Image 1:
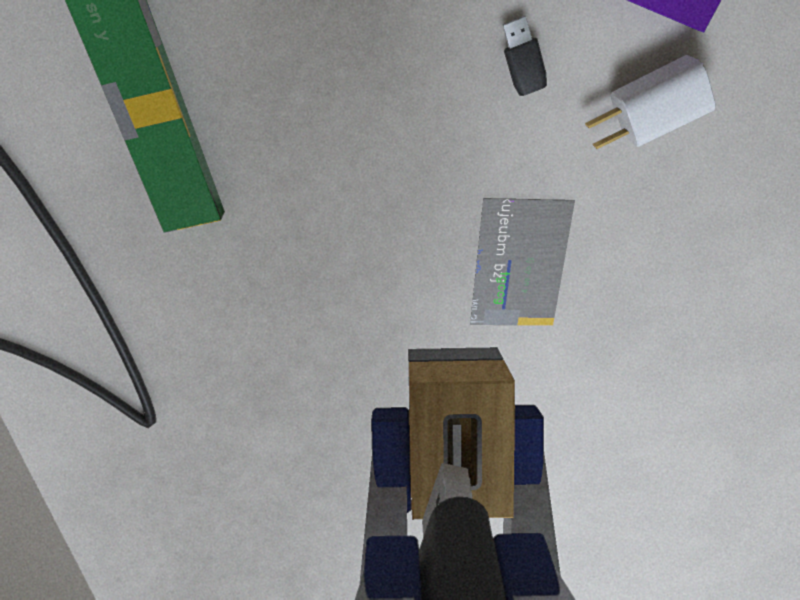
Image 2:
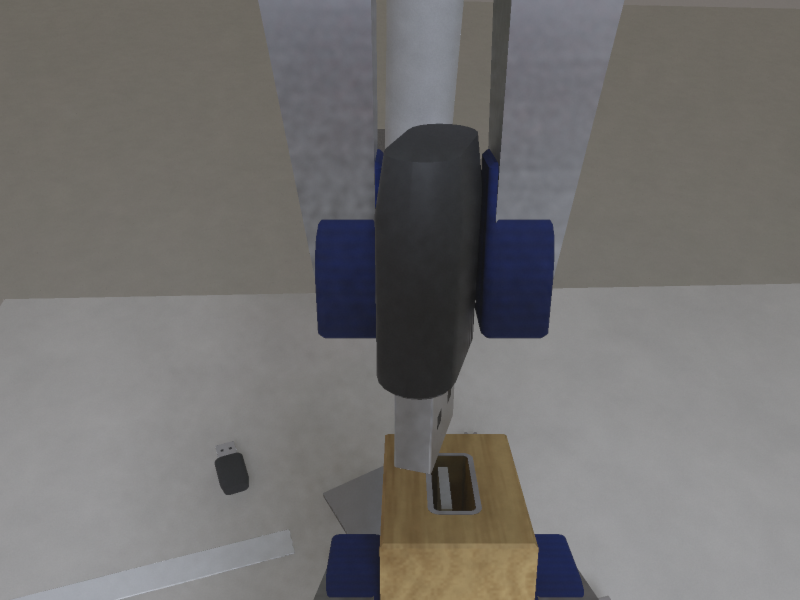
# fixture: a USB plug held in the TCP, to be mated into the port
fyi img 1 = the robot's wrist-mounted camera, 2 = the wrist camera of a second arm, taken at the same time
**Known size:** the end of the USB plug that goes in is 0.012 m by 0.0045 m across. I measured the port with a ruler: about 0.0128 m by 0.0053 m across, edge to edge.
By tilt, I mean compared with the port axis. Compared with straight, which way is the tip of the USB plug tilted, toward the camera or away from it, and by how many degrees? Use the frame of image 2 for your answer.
Away from the camera, 9°
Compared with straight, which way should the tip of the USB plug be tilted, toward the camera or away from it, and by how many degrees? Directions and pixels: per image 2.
Toward the camera, 9°
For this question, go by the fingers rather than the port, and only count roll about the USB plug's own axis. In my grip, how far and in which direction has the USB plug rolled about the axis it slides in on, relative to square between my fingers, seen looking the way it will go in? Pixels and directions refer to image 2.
16° clockwise
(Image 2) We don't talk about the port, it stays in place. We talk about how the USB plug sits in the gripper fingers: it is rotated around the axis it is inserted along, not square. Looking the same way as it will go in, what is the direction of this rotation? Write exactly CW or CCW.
CW
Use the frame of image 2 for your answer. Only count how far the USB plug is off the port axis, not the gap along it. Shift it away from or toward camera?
Away
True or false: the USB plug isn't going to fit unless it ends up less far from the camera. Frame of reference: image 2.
False
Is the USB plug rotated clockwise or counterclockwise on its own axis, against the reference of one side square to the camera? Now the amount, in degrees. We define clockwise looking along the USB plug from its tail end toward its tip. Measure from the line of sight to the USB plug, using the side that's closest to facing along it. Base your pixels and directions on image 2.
clockwise, 14 deg
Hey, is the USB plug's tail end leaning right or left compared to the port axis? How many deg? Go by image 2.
right, 1 deg
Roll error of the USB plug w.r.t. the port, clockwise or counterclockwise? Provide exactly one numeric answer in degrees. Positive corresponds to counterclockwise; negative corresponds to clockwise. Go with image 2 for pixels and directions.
-16
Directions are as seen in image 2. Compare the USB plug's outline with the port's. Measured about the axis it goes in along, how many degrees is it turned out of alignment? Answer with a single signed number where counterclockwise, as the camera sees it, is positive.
-16 degrees
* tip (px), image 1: [444, 495]
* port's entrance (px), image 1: [462, 452]
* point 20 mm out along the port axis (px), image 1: [474, 508]
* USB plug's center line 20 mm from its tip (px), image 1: [454, 583]
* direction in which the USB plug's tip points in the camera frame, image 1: [-0.01, -0.34, 0.94]
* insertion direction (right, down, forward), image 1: [0.00, -0.20, 0.98]
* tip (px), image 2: [425, 440]
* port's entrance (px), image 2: [451, 481]
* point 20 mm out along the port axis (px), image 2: [455, 341]
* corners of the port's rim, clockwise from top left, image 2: [429, 455], [467, 455], [476, 511], [433, 511]
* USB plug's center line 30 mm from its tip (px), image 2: [431, 209]
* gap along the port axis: 8 mm
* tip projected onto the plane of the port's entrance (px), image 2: [424, 498]
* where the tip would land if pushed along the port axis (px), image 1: [441, 472]
